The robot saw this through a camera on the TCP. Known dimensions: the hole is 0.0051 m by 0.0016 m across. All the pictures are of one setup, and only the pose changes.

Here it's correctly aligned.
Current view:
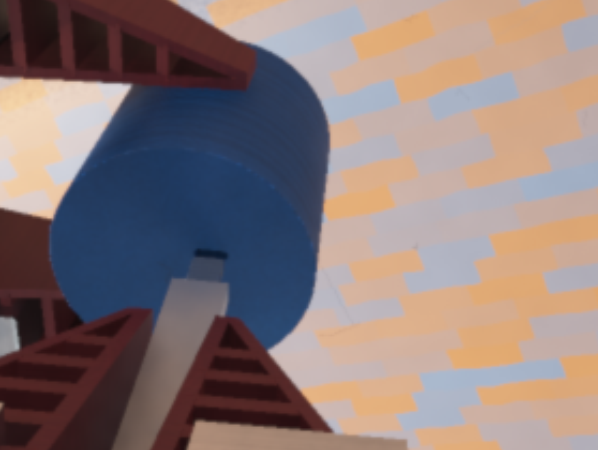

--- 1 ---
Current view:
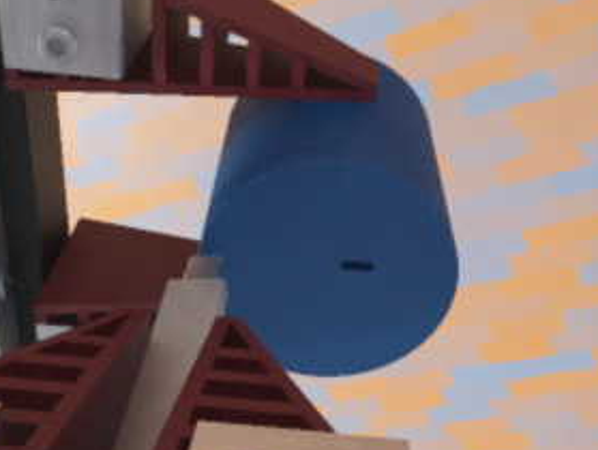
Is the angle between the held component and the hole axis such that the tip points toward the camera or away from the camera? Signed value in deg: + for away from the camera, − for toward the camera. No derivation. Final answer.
-1

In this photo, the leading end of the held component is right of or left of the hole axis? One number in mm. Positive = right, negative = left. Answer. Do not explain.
-22

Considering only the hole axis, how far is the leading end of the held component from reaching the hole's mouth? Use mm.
1 mm
